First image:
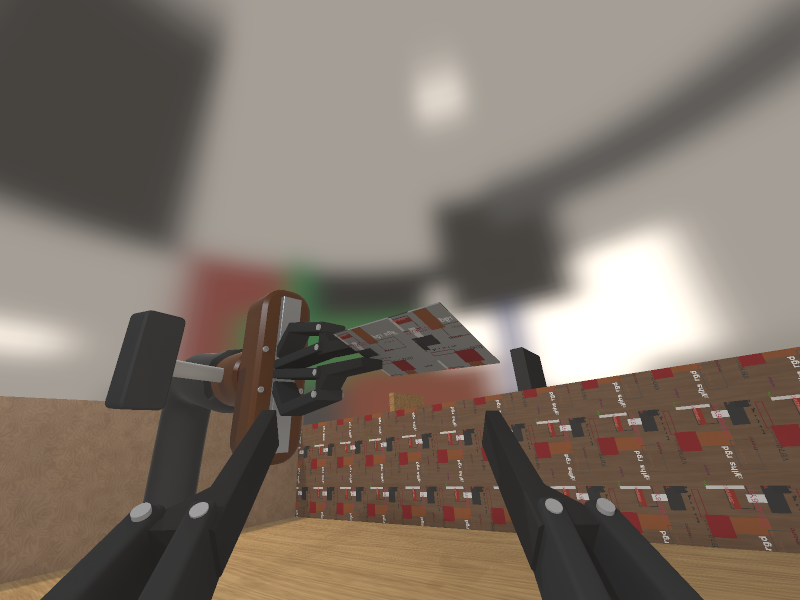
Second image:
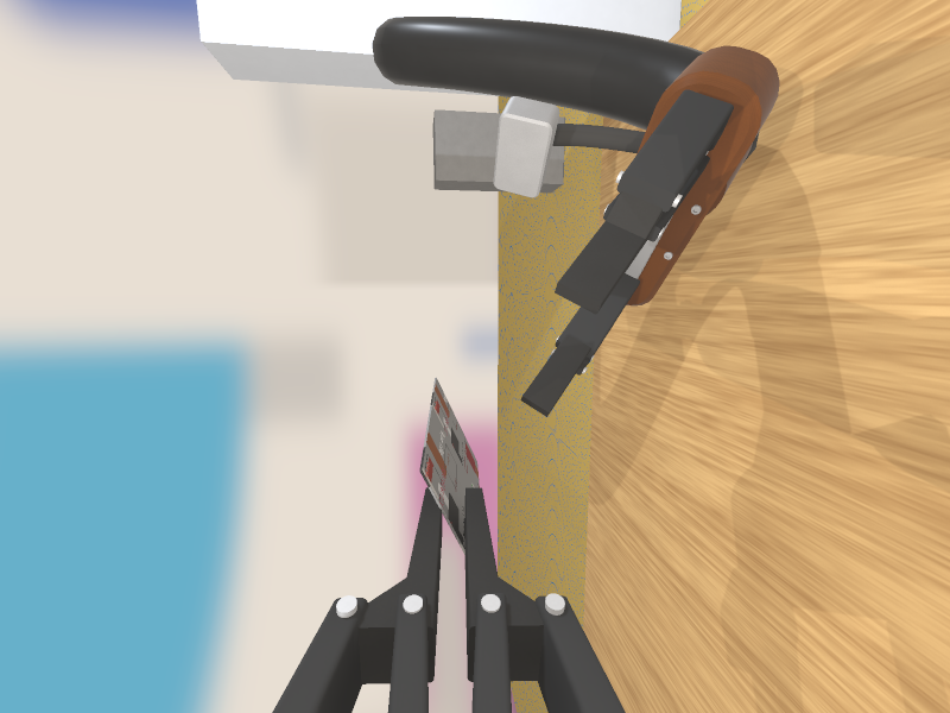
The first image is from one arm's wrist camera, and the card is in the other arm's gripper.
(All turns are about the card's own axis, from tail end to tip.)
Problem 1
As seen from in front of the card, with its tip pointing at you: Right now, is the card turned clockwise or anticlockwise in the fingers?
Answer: Clockwise

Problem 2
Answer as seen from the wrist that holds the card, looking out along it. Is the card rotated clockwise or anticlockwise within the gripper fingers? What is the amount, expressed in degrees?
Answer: Anticlockwise, 25°

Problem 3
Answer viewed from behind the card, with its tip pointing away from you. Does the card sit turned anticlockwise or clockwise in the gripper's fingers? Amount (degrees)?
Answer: Anticlockwise, 25°

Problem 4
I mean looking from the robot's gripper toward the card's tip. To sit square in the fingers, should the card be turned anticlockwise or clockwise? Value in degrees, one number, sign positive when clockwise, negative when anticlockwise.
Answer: 25
